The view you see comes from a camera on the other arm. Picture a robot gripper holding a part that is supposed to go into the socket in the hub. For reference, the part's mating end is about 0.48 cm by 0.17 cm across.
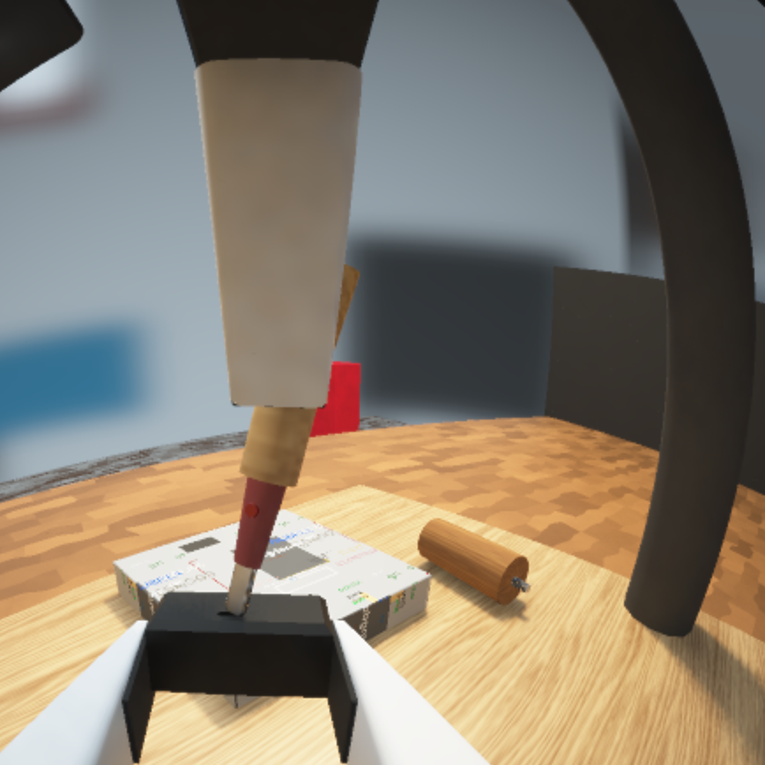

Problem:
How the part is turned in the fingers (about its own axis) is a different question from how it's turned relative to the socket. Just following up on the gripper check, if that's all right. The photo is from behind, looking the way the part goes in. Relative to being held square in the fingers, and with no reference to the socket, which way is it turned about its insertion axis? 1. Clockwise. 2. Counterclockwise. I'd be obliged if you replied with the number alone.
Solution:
1
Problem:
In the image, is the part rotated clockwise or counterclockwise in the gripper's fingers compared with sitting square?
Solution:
clockwise
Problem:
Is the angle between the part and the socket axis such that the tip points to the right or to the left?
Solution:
left
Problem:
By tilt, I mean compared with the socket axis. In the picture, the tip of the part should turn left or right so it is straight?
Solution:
right
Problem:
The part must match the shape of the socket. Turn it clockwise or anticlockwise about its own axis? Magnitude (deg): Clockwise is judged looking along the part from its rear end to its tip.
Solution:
Can't tell exactly from this view: somewhere between 1.0 degrees anticlockwise and 35.0 degrees anticlockwise. A closer look or another angle would help.
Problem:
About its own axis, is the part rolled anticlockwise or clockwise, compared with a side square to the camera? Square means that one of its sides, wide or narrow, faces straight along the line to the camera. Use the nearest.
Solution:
clockwise
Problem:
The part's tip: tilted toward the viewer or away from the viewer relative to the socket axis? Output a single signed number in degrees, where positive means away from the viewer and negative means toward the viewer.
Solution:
0.5
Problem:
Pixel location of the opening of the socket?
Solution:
[229, 614]
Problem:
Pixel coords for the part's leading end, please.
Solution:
[234, 612]
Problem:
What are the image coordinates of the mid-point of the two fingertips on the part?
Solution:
[278, 406]
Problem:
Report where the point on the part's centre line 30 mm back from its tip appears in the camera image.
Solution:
[271, 462]
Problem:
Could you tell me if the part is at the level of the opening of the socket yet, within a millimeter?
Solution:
yes
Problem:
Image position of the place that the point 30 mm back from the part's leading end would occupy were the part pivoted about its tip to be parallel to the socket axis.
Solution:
[234, 458]
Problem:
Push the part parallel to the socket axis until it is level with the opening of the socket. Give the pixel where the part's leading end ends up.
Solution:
[234, 615]
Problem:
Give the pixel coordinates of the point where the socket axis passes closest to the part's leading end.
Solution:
[229, 611]
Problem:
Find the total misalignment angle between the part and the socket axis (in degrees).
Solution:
12.7 degrees
